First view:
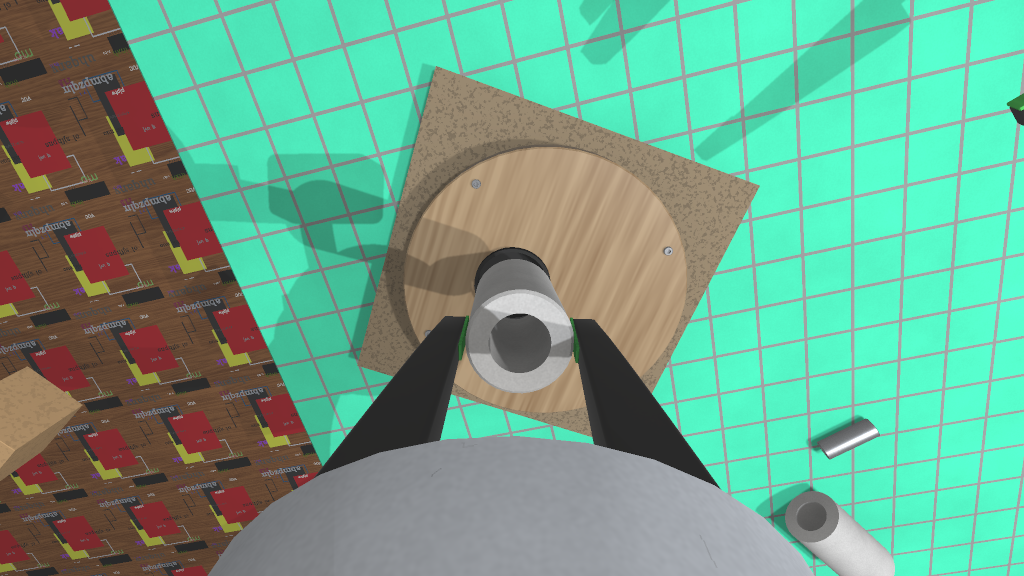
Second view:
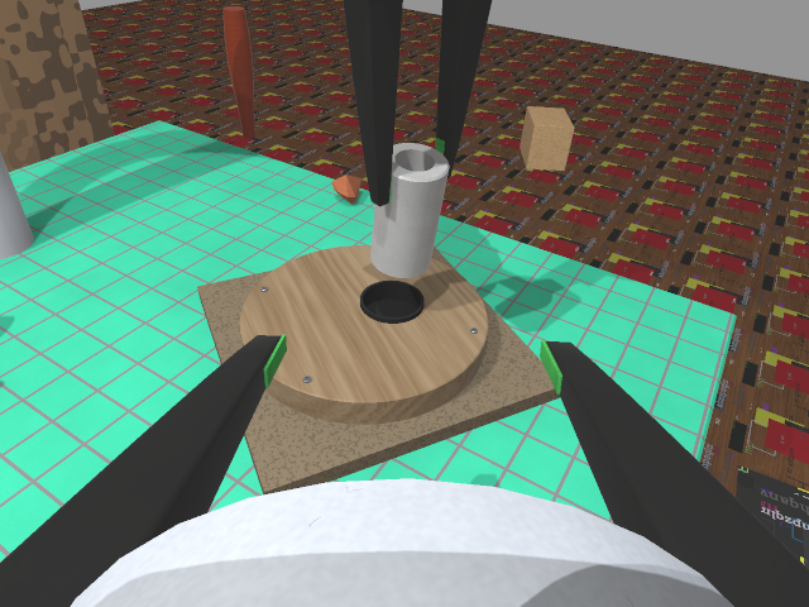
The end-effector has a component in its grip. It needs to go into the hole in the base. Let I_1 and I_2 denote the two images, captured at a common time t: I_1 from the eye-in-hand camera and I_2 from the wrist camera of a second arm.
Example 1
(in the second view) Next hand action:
Tilt the component's back end 4° to the left and 7° away from the viewer, pivoting on its tip. Shift the component 3.7 mm to the left and 6.2 mm away from the viewer. Then slide it straight in.
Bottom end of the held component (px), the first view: (514, 297)
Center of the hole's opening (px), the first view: (512, 285)
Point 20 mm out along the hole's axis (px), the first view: (511, 300)
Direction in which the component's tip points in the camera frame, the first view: [-0.02, -0.21, 0.98]
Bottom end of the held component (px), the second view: (400, 257)
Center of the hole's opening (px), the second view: (392, 299)
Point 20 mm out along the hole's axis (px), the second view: (393, 271)
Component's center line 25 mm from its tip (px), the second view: (405, 221)
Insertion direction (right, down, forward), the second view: [-0.05, 0.79, 0.61]
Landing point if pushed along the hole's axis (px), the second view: (398, 305)
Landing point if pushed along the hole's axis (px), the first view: (516, 272)

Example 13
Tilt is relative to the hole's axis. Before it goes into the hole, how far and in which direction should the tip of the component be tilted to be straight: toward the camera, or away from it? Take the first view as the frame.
8° toward the camera

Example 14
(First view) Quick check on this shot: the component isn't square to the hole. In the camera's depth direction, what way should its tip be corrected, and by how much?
Toward the camera, 8°
